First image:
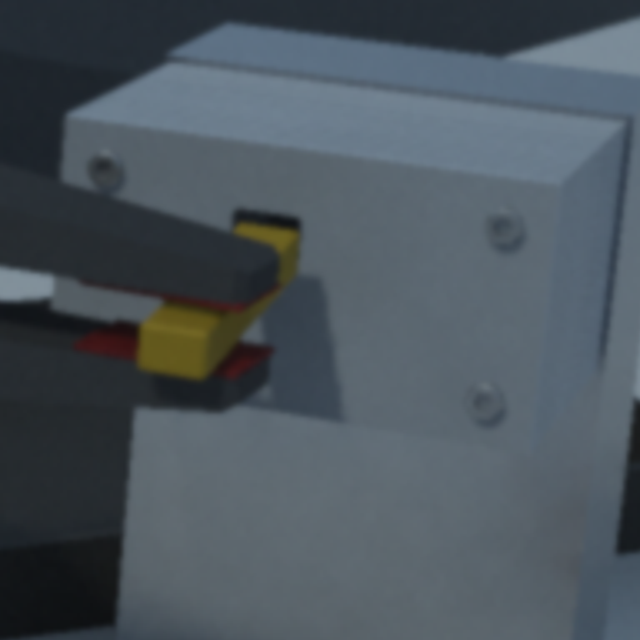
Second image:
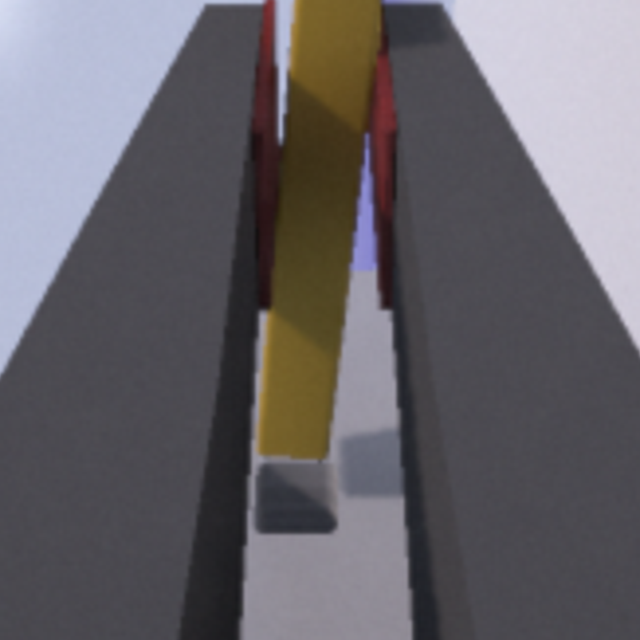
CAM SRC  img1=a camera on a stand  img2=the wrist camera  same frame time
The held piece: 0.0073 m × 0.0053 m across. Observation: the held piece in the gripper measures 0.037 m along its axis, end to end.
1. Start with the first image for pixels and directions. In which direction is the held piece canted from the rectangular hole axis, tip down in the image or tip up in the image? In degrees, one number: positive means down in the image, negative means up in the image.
-6
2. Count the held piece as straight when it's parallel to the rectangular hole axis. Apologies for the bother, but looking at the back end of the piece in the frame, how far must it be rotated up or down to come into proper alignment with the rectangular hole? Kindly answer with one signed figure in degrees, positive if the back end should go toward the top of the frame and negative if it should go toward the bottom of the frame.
+6°
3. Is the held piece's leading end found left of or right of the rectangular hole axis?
Right
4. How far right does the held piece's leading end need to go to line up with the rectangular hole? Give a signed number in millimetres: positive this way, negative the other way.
-1.8
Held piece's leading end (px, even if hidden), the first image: (268, 248)
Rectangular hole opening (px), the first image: (265, 238)
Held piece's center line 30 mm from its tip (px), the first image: (190, 332)
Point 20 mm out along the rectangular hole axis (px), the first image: (215, 274)
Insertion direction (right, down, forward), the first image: [0.40, -0.20, 0.89]
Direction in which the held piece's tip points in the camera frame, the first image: [0.40, -0.30, 0.87]
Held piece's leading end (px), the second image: (292, 430)
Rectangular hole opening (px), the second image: (296, 496)
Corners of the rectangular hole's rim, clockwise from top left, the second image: (257, 461), (336, 461), (337, 534), (252, 534)
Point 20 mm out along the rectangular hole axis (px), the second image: (291, 282)
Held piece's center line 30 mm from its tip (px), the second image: (330, 66)
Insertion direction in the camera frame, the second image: [0.01, 0.92, 0.38]
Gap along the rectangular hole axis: 5.3 mm
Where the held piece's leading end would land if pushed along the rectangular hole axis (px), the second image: (293, 481)
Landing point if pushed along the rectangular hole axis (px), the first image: (280, 239)
